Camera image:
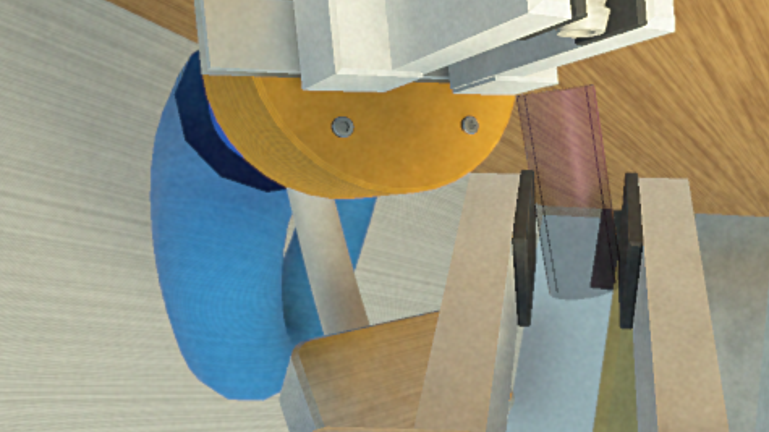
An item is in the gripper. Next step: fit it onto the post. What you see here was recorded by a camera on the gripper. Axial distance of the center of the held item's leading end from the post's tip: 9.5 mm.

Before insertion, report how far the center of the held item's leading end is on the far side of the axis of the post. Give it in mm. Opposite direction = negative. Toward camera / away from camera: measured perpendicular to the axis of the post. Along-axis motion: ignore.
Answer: -0.6
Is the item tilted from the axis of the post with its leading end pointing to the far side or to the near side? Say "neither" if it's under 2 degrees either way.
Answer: near side
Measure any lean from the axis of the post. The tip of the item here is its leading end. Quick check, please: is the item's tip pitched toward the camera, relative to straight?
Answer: Yes
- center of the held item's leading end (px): [555, 89]
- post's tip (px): [580, 33]
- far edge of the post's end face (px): [580, 37]
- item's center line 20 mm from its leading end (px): [572, 202]
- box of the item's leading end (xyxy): [515, 83, 594, 95]
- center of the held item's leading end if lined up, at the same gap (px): [583, 88]
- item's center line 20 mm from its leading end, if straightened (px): [562, 205]
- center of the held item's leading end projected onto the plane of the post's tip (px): [551, 34]
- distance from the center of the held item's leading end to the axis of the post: 5.0 mm
